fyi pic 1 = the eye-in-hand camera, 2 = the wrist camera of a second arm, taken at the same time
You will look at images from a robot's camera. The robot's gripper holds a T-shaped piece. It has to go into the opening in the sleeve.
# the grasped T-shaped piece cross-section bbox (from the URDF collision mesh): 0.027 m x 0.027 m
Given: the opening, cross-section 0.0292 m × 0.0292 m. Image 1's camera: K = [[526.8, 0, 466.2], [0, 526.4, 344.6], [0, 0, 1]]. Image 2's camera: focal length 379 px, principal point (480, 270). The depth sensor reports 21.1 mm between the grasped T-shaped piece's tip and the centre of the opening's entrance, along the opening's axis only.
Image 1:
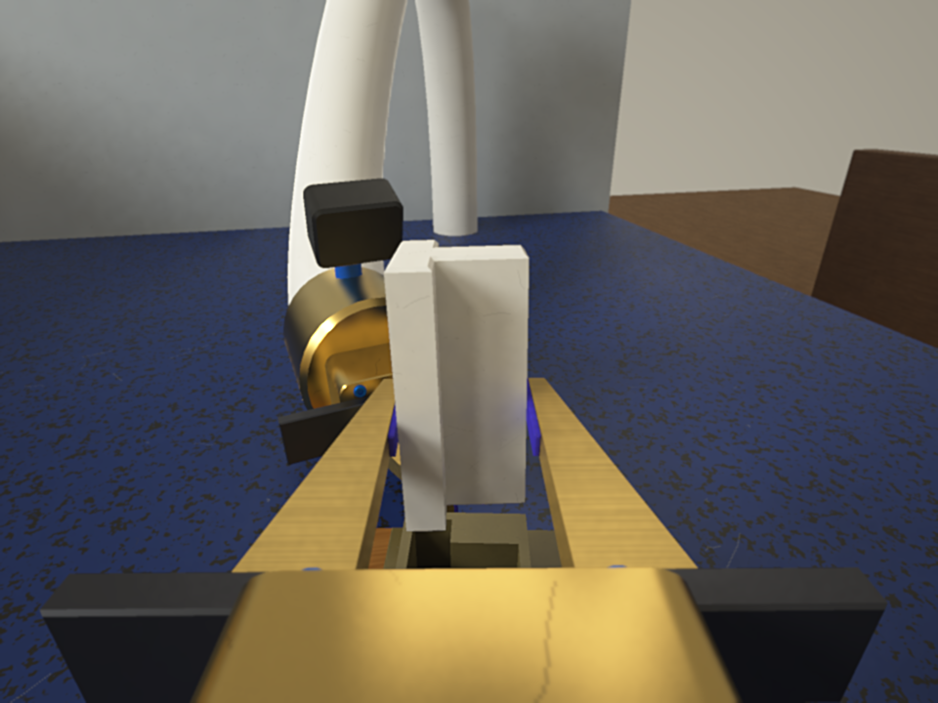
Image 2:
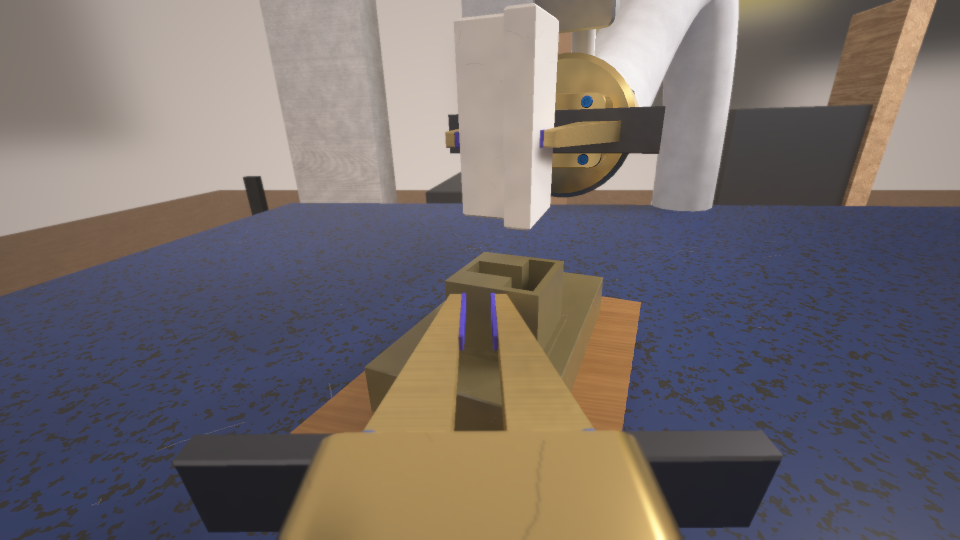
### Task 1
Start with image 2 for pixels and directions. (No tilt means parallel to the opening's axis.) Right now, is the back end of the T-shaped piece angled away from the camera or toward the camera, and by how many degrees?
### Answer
Toward the camera, 4 degrees
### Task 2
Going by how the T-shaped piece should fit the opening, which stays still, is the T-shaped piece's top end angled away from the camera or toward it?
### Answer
The top end is angled 4 degrees toward the camera.
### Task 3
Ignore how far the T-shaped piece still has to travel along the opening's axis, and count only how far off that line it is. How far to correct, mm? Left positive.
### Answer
-1 mm
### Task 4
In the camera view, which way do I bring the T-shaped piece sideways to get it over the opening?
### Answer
To the right
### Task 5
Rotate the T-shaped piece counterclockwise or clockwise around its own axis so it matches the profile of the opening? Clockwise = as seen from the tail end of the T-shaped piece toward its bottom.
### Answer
clockwise
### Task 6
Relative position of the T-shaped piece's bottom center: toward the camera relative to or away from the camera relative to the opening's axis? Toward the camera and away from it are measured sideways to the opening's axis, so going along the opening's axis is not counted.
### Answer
toward
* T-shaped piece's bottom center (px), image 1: (467, 493)
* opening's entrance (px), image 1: (463, 560)
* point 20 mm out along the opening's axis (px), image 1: (463, 500)
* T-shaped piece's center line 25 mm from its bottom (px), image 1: (464, 402)
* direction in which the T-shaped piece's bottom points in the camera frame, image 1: [0.03, 0.93, 0.37]
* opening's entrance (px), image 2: (507, 270)
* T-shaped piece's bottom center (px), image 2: (503, 215)
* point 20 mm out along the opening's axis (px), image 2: (507, 218)
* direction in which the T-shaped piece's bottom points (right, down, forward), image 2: [0.03, 0.91, 0.42]
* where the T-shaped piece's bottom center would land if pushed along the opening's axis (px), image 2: (503, 271)
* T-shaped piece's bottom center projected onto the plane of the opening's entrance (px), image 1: (467, 557)
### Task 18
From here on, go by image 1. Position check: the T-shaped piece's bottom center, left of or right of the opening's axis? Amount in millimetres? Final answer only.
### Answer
right, 1 mm
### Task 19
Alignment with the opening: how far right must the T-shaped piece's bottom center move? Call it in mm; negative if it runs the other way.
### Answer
-1
